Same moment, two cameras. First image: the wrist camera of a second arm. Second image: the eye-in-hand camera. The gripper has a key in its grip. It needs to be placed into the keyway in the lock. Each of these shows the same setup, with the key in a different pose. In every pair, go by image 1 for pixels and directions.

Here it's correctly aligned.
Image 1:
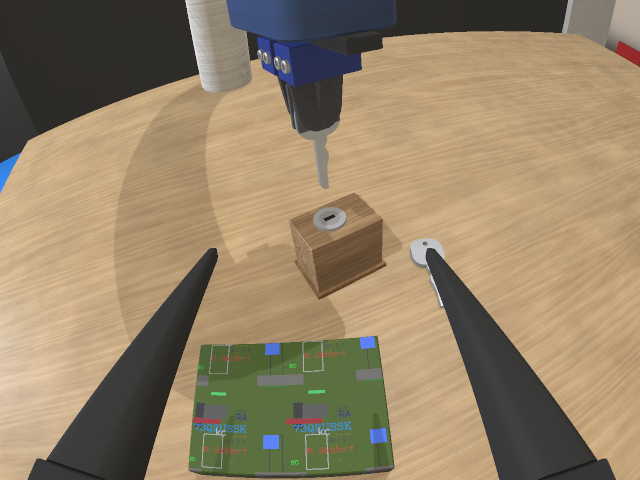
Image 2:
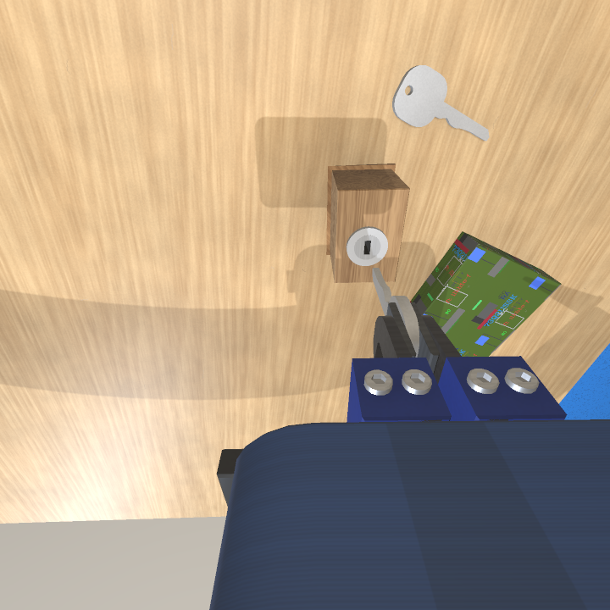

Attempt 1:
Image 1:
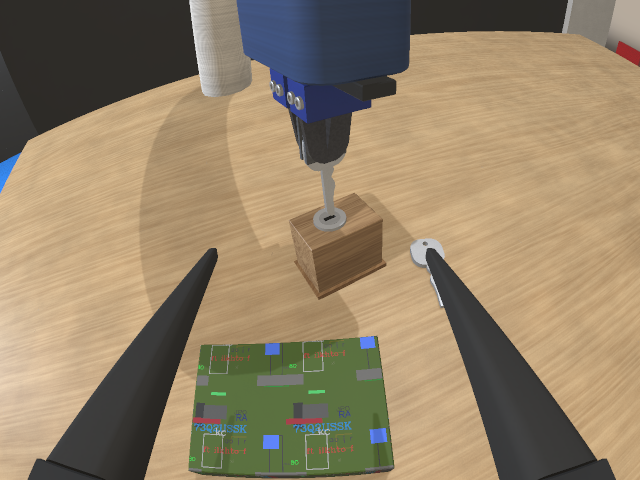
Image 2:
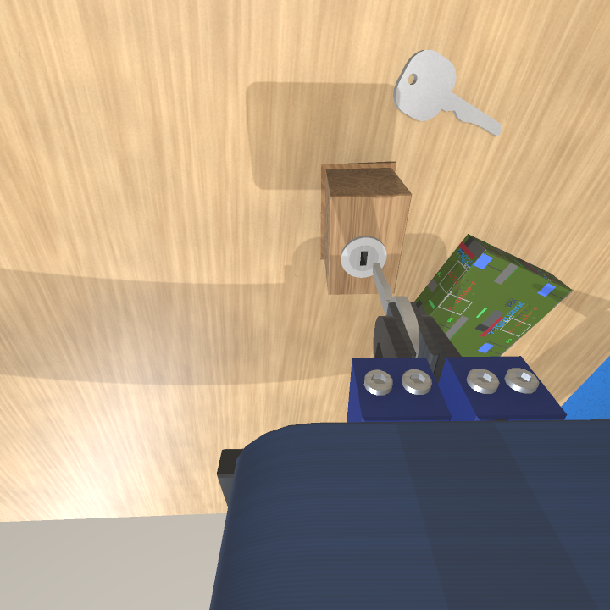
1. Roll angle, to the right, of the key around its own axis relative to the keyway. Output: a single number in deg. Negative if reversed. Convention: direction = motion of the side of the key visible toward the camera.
0
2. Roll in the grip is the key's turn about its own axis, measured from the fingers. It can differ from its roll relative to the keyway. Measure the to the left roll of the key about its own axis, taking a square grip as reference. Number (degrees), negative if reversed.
0
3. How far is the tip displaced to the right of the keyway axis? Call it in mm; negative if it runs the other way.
1.7
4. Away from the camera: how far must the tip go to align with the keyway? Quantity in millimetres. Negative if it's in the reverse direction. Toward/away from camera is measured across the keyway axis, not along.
4.0
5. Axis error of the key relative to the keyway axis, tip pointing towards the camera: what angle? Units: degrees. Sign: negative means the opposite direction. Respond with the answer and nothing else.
0
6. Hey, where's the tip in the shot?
[332, 213]
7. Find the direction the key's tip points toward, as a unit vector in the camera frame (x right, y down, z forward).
[0.10, 0.72, 0.68]

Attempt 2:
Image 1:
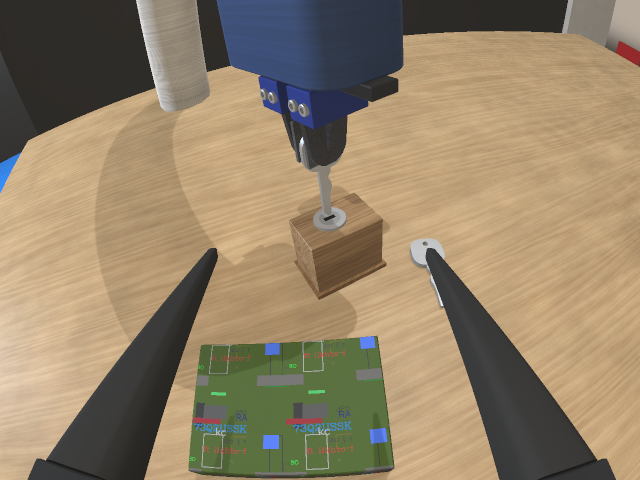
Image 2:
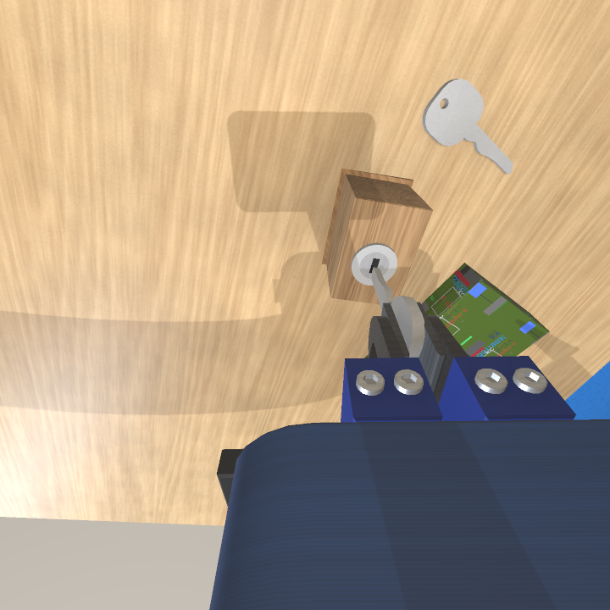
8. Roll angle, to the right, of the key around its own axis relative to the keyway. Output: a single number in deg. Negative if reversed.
0
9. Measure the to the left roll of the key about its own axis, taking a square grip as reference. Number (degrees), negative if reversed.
10
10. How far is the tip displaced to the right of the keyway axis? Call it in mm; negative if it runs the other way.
-0.1
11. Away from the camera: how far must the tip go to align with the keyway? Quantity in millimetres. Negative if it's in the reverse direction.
0.0
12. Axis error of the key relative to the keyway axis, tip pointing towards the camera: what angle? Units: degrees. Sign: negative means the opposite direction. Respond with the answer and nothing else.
0
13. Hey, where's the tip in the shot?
[329, 213]
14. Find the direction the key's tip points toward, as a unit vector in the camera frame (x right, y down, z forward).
[0.10, 0.72, 0.68]

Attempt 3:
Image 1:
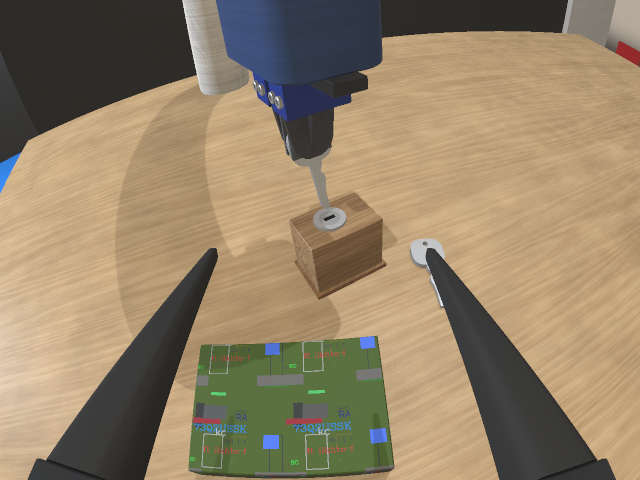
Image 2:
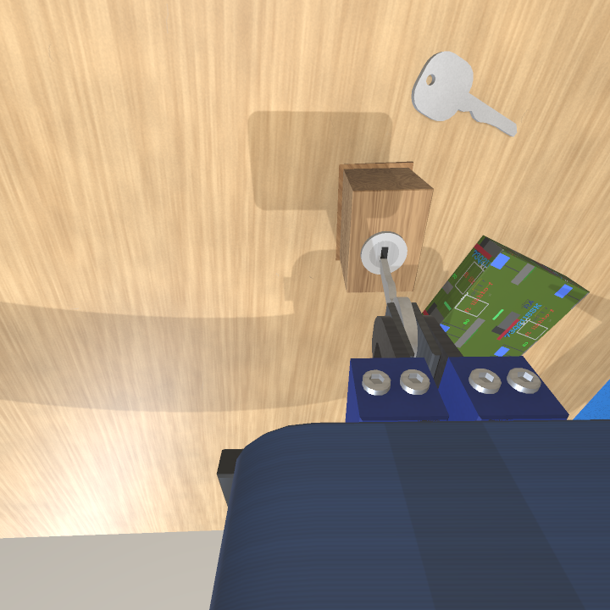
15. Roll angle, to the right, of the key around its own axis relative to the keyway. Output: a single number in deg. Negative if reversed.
0
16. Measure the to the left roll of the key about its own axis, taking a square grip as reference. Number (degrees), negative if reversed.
0
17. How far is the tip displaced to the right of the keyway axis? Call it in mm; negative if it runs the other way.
-0.3
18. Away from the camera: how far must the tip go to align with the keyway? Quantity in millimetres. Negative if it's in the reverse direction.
-1.7
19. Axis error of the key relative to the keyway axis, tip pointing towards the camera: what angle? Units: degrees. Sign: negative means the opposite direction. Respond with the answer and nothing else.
1
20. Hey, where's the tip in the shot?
[327, 207]
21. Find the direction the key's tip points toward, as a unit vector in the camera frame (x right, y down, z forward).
[0.23, 0.71, 0.67]

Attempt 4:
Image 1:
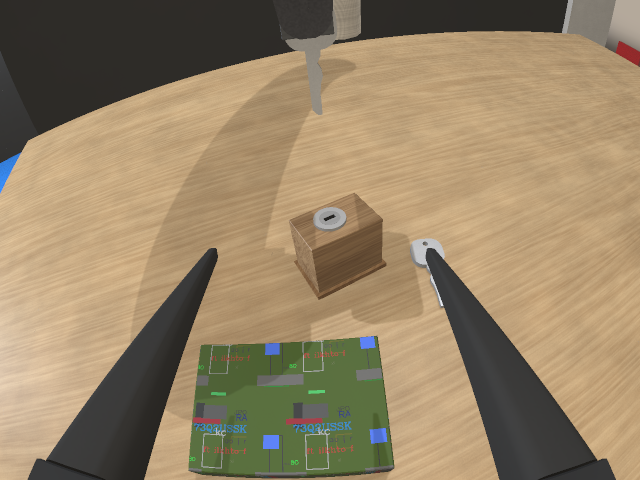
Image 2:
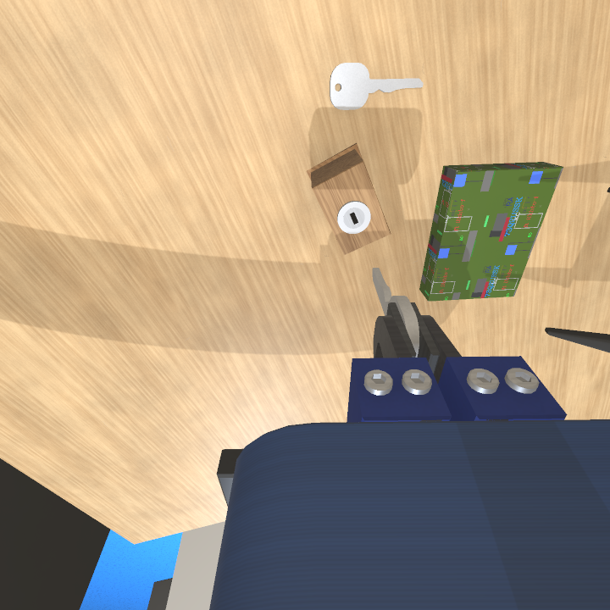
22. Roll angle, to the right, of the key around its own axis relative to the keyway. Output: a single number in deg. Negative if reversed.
-26
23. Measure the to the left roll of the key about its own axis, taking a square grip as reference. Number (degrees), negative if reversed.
0
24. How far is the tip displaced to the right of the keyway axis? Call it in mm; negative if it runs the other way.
1.5
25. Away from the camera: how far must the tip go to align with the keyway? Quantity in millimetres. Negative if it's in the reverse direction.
0.8
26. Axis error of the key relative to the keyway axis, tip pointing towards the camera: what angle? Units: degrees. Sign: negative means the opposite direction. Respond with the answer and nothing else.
0
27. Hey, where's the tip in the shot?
[320, 113]
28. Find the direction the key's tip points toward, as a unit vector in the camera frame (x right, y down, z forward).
[0.10, 0.72, 0.68]
